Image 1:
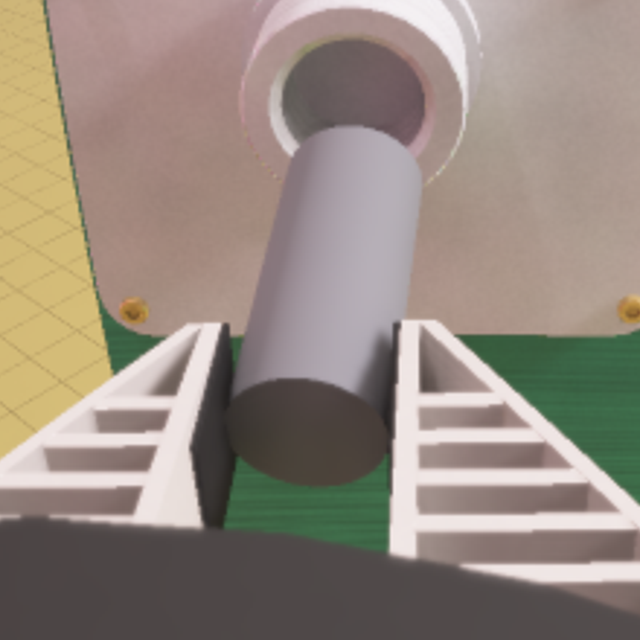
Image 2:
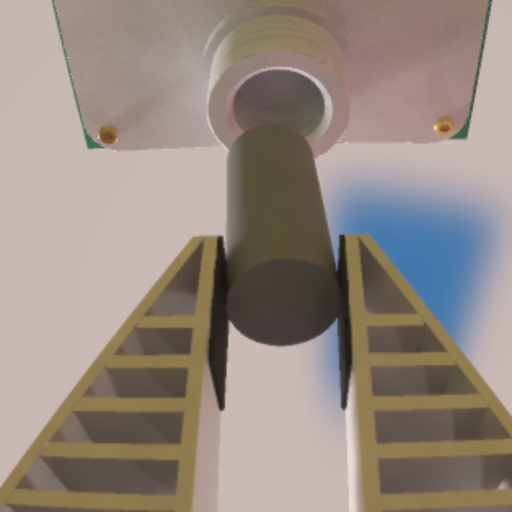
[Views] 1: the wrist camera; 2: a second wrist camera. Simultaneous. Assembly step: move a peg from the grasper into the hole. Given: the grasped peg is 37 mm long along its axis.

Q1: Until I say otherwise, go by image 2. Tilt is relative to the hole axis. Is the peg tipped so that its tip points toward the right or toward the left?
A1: Its tip points toward the left.

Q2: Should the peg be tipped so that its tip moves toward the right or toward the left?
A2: Its tip should move toward the right.

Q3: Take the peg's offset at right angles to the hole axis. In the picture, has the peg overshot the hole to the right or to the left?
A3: It has overshot to the left.

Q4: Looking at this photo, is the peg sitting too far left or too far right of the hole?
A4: It's sitting too far left.

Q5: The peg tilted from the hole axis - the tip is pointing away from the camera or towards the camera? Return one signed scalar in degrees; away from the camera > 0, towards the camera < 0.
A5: 9

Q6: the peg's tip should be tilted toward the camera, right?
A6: yes

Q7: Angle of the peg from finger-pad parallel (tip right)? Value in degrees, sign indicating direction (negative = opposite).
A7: -4

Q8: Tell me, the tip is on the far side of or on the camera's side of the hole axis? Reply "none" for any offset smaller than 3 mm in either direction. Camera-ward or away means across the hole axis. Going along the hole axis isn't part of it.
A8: none

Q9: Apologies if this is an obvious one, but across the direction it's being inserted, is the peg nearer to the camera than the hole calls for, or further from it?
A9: nearer
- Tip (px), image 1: (354, 181)
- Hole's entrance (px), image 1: (352, 110)
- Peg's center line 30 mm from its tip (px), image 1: (316, 376)
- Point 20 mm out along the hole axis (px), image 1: (338, 187)
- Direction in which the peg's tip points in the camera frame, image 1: [0.07, -0.77, 0.63]
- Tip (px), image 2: (270, 163)
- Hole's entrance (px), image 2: (278, 112)
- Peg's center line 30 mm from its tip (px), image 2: (280, 270)
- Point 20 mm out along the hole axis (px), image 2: (279, 178)
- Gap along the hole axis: 0.0169 m
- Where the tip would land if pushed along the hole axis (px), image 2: (270, 108)
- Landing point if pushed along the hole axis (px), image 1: (364, 116)

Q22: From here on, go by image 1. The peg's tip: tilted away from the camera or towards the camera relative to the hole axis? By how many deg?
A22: Towards, 10 deg
